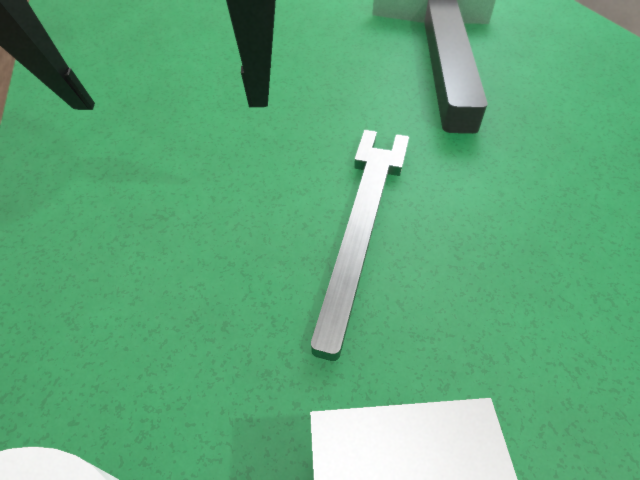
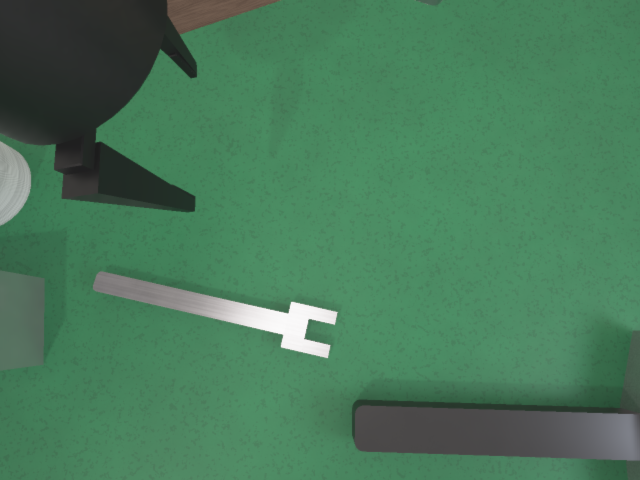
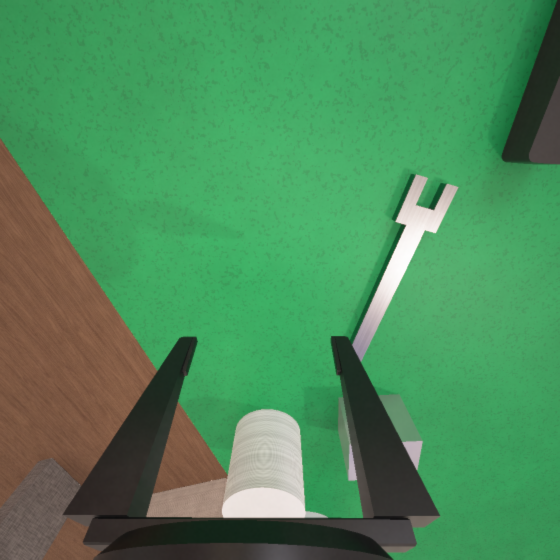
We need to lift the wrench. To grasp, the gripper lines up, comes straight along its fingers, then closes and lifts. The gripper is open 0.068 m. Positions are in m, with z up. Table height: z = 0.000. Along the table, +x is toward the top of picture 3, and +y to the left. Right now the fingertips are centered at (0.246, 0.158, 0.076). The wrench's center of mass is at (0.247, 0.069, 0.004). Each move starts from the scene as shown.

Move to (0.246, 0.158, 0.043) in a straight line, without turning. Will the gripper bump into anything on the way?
No.

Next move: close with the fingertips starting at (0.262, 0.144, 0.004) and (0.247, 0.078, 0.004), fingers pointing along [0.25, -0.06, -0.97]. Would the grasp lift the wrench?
No.

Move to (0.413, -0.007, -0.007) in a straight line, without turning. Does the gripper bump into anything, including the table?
Yes.

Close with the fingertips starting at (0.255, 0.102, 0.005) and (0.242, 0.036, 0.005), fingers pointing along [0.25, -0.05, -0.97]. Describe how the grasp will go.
It's held firmly, and lifts cleanly.

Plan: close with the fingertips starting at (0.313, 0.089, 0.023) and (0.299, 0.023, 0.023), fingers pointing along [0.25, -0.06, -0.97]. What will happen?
The fingers miss it, and close on air.

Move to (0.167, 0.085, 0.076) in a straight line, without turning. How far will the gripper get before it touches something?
All the way

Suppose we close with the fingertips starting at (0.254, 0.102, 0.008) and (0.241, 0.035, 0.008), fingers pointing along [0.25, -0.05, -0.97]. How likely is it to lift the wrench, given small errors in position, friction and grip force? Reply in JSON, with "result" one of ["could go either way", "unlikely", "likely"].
{"result": "could go either way"}

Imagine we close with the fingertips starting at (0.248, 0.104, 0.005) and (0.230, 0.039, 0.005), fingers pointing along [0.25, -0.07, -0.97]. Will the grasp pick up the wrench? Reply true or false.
true

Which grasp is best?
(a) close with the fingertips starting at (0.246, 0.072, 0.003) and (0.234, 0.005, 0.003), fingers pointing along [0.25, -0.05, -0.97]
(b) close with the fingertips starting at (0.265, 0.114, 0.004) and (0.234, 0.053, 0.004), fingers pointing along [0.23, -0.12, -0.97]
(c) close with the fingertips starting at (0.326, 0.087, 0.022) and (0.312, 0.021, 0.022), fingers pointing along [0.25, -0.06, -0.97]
(b)

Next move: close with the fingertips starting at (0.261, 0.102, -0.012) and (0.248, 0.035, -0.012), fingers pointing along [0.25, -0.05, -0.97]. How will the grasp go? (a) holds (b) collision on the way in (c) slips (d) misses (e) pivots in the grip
b
